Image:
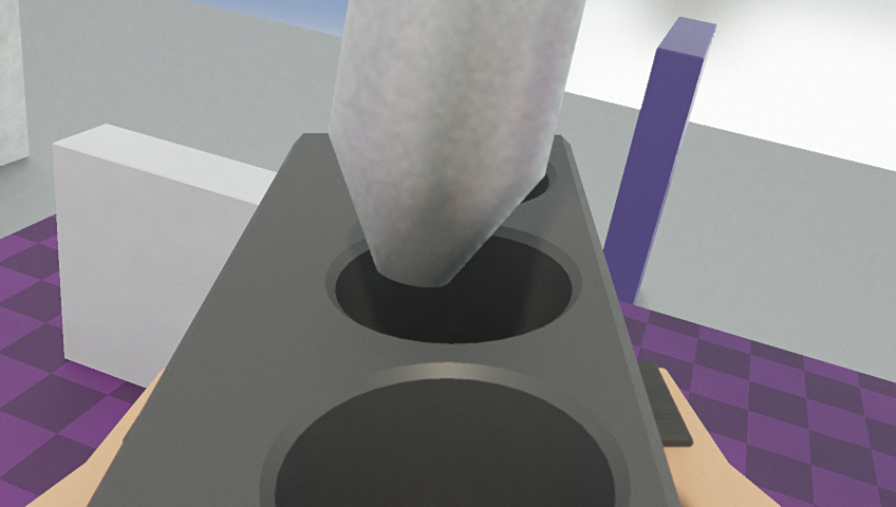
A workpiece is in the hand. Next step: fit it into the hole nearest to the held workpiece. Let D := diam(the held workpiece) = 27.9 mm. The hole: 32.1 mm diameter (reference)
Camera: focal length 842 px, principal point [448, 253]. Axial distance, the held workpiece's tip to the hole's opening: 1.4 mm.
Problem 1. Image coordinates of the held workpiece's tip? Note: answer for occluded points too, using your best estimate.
[413, 273]
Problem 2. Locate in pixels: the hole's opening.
[453, 274]
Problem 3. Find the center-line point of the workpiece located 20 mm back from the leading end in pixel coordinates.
[442, 125]
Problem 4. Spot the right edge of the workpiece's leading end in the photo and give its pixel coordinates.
[449, 279]
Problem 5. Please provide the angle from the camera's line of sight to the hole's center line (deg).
62 degrees
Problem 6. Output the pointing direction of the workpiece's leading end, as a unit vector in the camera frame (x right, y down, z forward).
[-0.20, 0.94, 0.29]
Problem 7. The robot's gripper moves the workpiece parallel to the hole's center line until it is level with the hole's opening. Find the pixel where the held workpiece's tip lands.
[413, 282]
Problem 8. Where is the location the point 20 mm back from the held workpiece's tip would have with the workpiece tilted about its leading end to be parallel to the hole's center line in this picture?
[409, 128]
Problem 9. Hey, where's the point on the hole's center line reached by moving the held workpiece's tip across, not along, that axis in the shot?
[453, 265]
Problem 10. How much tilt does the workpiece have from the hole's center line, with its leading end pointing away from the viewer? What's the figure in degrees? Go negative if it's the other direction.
-9
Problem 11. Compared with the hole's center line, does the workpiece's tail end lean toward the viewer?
No
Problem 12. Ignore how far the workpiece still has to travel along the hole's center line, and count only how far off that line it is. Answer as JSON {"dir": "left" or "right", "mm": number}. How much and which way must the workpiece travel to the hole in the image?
{"dir": "right", "mm": 5.4}
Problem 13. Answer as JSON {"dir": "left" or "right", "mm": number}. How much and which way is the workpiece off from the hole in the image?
{"dir": "left", "mm": 5.4}
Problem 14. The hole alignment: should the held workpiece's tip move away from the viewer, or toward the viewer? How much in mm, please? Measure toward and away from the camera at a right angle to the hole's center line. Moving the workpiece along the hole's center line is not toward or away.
Away, 2.1 mm
